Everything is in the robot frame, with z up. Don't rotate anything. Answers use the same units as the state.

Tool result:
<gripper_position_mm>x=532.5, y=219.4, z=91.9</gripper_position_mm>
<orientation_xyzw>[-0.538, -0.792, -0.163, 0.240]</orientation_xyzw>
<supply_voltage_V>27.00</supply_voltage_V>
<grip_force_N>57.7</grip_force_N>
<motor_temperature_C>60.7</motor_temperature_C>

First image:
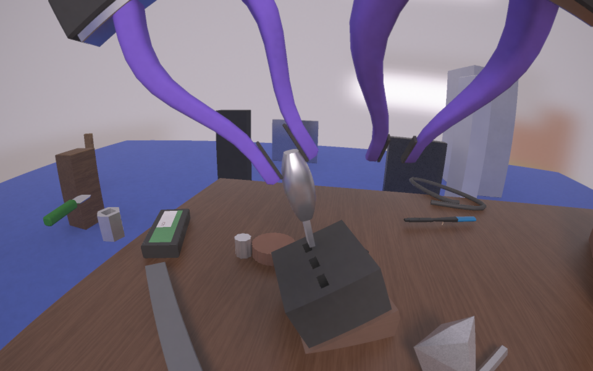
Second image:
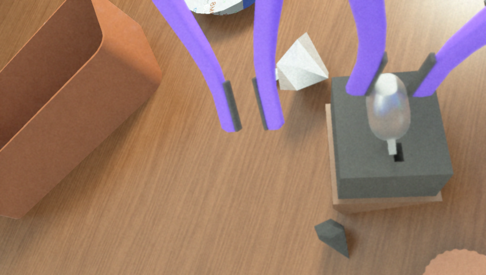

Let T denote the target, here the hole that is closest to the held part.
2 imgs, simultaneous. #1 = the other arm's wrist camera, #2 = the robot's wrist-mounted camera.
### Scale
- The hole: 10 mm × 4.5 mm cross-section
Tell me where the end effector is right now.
x=532.5, y=219.4, z=91.9

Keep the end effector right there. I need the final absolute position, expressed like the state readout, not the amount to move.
x=532.5, y=219.4, z=91.9
